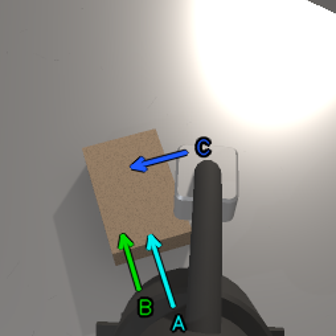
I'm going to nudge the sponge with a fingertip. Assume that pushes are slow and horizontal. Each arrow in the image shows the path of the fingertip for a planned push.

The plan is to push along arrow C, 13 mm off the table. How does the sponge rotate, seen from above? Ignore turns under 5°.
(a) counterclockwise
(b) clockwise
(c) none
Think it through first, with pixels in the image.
The push goes from [185, 152] to [133, 166].
In the image, it goes mostly left.
The center of mass is at [135, 195].
The push's line passes above the center of mass.
Pushing left, above the center of mass, turns it counterclockwise.
Answer: a
